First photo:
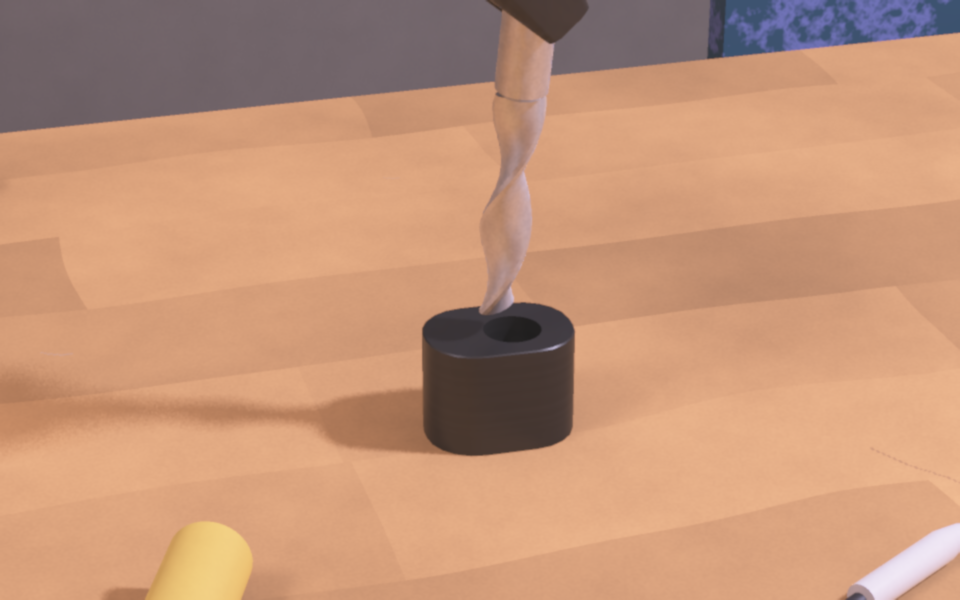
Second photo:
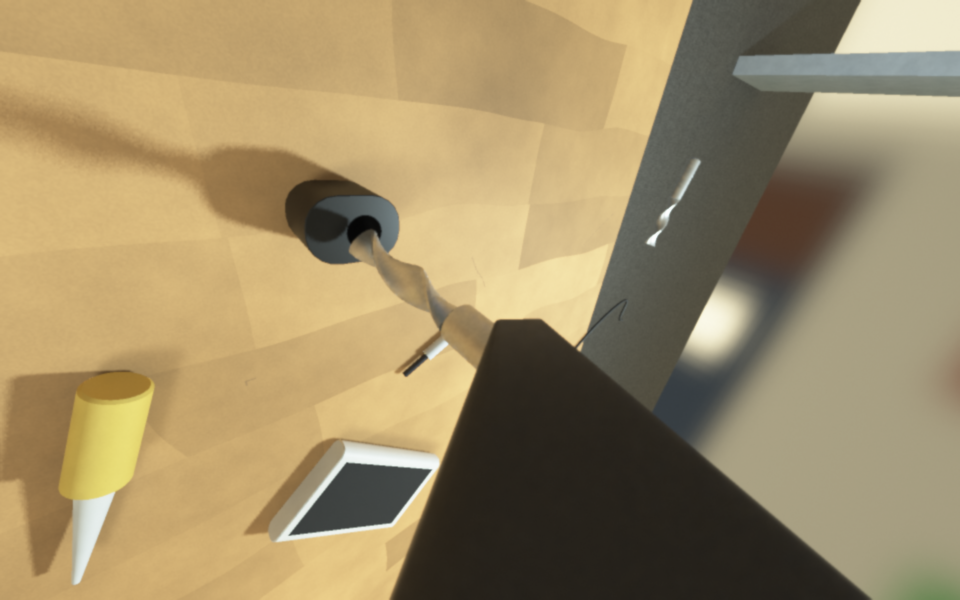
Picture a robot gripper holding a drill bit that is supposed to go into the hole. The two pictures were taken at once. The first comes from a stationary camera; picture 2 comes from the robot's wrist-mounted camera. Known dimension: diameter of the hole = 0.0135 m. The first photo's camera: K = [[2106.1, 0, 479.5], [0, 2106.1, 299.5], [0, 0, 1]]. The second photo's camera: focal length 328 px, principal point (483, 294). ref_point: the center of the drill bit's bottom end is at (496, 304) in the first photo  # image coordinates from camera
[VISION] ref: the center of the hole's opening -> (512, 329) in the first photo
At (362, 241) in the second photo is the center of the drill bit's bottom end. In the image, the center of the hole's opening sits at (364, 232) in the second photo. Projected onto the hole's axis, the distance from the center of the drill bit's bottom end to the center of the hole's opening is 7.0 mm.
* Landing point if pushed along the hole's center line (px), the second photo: (354, 235)
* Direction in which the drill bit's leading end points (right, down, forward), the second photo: [-0.68, -0.49, 0.54]
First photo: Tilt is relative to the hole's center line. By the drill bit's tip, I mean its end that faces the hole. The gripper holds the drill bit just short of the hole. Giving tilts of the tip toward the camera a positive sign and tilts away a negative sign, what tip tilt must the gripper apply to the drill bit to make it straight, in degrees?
+3.8°
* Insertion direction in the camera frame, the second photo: [-0.64, -0.43, 0.63]
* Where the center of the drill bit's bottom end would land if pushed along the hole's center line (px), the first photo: (496, 332)
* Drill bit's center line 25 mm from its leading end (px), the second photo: (400, 273)
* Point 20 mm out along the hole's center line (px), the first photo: (513, 249)
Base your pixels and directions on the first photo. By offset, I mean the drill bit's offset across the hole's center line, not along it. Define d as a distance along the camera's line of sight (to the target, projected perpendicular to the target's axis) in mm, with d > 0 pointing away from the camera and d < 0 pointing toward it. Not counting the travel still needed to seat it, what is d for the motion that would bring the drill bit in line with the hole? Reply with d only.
1.7
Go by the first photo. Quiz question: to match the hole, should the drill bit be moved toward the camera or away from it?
Away from it
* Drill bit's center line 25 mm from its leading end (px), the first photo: (507, 207)
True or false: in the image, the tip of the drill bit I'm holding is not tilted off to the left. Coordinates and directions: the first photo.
False
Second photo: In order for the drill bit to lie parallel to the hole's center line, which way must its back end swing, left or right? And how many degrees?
Left, 3.1°
